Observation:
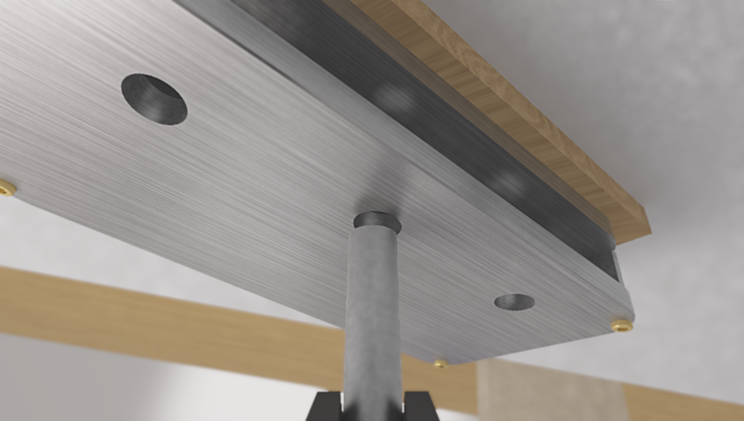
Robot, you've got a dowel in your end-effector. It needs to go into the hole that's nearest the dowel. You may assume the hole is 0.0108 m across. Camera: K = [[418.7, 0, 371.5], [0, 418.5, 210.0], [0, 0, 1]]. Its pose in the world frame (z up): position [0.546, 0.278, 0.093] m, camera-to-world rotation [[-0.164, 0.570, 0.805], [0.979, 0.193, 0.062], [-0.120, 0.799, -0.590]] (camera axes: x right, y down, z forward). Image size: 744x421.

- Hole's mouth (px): (377, 225)
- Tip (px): (372, 236)
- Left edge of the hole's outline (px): (353, 222)
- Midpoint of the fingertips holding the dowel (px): (372, 412)
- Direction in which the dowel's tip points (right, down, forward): [0.00, -0.86, 0.52]
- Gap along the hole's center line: 3.4 mm
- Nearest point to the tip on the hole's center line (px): (375, 238)
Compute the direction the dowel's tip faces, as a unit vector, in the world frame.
[-0.07, -0.13, -0.99]
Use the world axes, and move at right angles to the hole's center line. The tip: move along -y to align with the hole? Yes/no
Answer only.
No
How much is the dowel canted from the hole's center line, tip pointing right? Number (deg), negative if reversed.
-7.1
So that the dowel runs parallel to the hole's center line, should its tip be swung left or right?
Right
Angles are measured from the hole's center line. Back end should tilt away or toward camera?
toward
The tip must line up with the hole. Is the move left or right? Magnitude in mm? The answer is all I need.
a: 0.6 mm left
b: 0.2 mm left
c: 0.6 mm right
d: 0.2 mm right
c
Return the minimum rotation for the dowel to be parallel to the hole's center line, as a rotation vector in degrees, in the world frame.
[8, -4, 0]
